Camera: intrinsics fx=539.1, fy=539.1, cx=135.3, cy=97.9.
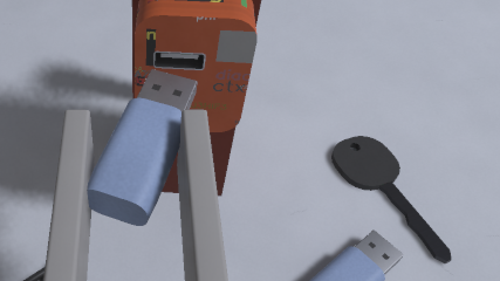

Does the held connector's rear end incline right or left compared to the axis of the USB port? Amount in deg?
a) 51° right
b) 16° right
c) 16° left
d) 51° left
c
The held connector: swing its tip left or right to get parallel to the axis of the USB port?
Left
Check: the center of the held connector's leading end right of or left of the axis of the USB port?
Left
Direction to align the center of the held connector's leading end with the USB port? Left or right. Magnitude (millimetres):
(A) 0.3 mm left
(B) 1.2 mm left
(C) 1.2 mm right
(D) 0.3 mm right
C
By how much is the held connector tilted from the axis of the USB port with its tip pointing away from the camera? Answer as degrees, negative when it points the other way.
-2
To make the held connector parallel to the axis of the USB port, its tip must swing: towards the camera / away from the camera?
Away
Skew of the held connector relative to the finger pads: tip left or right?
Right
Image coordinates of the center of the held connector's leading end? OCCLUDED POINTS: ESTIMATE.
[173, 80]
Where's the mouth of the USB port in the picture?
[179, 60]
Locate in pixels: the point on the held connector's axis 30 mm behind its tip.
[130, 175]
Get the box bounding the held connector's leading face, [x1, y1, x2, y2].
[151, 68, 197, 92]
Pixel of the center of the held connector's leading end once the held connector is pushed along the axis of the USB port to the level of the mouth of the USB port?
[174, 62]
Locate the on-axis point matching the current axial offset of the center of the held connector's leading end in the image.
[178, 78]
